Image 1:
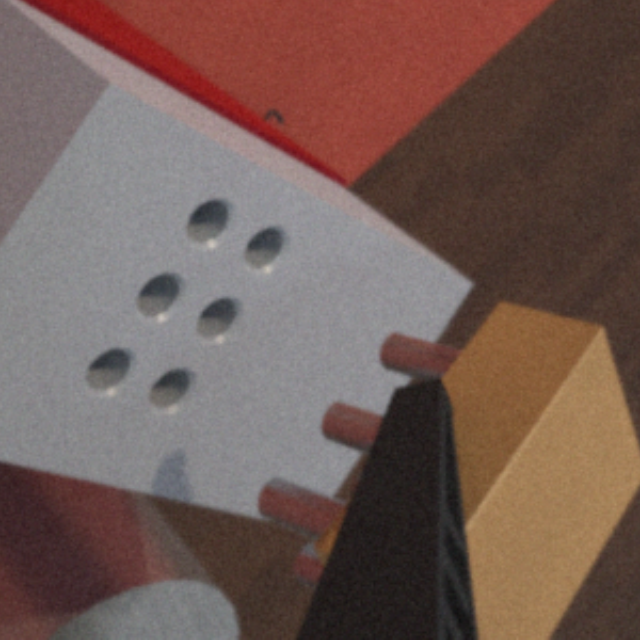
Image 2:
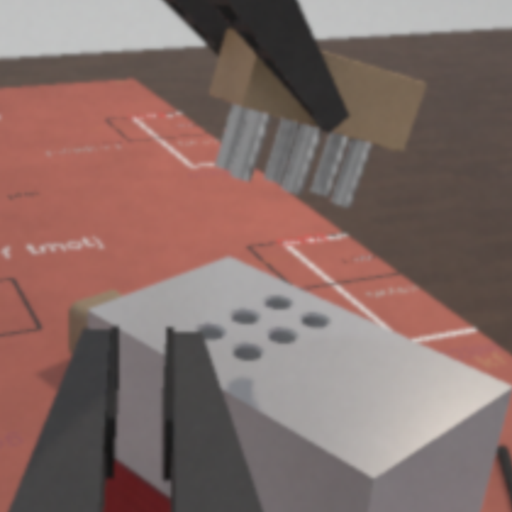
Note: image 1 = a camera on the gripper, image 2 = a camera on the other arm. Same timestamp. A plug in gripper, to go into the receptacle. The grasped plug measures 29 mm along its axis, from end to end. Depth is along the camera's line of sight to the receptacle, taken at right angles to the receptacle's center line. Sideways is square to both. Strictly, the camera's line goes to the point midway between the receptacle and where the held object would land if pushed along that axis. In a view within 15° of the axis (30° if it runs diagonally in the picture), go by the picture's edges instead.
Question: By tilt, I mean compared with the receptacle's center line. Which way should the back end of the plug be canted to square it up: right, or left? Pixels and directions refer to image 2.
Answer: It should be canted left.
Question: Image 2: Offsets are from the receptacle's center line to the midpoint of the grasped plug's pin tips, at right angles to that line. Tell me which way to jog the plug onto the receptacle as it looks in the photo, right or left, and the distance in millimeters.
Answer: Left, 1 millimeter
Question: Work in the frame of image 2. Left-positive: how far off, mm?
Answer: -1 mm
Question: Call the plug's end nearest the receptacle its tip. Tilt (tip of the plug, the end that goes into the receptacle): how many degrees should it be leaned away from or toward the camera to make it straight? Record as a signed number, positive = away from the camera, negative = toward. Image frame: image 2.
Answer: 15°
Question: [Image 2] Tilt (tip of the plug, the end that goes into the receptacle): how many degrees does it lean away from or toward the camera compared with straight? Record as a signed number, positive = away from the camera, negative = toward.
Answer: -15°
